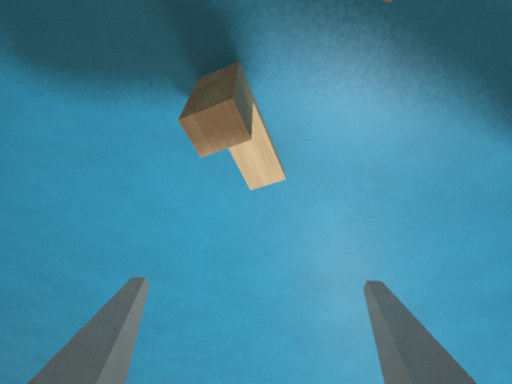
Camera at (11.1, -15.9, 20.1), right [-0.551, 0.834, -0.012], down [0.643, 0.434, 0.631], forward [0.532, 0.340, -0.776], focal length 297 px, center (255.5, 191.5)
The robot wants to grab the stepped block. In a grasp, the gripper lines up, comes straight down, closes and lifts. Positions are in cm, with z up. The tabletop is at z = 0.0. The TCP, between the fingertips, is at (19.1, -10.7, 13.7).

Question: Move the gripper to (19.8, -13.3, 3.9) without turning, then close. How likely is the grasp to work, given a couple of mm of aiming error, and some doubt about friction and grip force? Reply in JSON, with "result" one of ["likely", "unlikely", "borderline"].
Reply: {"result": "borderline"}
